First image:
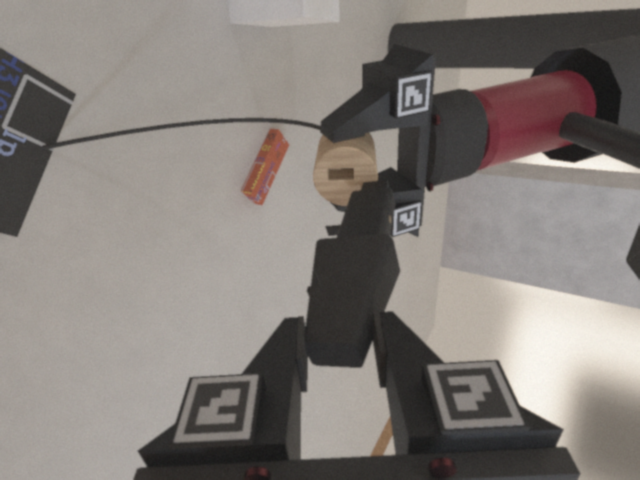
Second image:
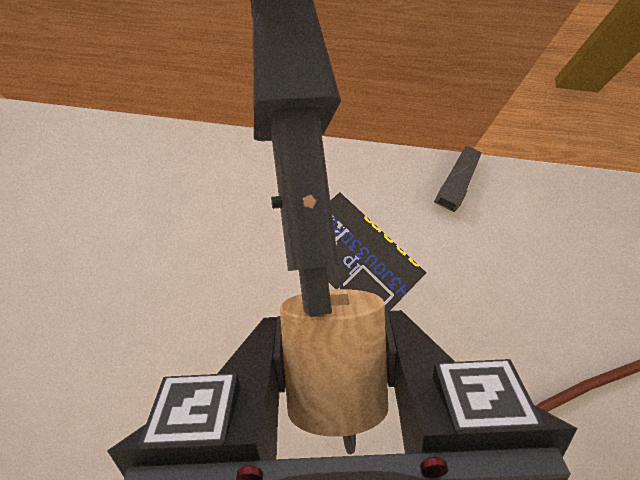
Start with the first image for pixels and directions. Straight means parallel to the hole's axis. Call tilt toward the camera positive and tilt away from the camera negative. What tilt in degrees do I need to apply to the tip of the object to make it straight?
-4°

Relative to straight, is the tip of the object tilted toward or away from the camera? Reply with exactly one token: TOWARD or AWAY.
TOWARD

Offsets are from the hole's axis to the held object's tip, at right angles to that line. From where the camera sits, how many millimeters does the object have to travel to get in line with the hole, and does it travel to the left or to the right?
15.7 mm, to the left

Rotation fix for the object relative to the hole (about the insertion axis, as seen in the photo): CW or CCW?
CW

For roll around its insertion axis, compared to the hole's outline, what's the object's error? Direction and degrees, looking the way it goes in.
Counterclockwise 11°

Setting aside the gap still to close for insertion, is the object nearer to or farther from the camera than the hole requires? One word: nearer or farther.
farther

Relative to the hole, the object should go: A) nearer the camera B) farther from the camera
A

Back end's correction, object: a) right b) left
a

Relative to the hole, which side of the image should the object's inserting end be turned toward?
Left

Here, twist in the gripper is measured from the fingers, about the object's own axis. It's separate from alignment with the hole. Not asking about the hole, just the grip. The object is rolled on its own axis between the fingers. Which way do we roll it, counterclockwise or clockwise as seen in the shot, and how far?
Clockwise, 12°
